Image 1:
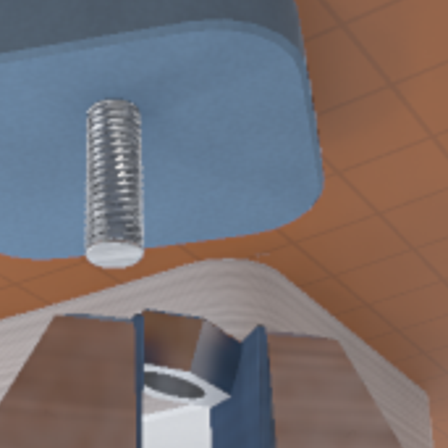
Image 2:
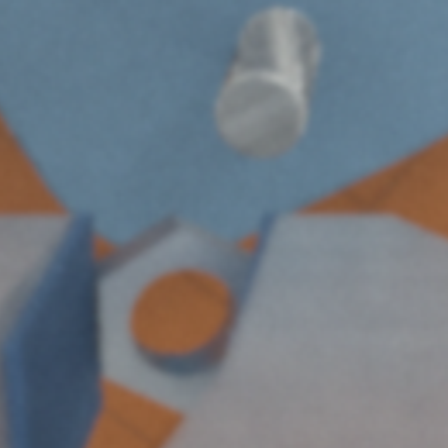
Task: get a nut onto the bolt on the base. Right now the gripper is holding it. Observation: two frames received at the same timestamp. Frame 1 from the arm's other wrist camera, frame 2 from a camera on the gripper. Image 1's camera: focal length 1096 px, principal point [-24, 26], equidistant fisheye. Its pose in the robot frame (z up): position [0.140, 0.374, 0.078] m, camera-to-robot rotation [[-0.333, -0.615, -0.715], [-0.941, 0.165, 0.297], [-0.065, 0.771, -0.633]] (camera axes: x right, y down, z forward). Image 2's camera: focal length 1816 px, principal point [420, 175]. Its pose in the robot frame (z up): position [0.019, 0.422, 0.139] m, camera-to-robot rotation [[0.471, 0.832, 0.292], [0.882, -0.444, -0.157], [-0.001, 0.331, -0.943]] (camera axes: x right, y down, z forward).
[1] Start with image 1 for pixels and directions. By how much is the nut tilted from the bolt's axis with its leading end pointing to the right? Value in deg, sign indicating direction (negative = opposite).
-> 17
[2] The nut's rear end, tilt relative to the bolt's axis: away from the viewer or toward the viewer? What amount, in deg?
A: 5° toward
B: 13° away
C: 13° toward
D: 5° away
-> D
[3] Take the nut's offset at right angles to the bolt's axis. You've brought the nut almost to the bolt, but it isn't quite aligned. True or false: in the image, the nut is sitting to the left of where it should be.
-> False
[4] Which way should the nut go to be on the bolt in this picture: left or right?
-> left
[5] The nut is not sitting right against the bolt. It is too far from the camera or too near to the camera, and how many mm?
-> Too near to the camera, by 7 mm.
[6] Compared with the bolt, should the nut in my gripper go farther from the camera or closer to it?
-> It should go farther from the camera.
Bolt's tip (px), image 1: [114, 255]
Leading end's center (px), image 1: [185, 332]
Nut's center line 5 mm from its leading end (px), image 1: [170, 384]
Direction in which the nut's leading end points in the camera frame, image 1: [0.33, -0.80, 0.51]
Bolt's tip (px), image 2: [260, 116]
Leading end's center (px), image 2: [174, 302]
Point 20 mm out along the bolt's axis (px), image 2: [229, 227]
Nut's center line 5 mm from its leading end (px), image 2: [185, 322]
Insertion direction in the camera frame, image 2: [0.00, -0.33, 0.94]
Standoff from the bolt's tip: 11 mm
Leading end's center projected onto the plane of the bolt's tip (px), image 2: [196, 233]
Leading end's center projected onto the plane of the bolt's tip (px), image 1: [181, 221]
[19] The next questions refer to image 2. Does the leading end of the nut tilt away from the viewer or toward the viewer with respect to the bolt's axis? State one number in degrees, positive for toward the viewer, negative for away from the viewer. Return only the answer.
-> -13
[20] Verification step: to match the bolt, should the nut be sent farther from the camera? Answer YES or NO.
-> NO
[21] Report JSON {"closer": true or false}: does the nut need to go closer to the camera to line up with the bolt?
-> {"closer": true}
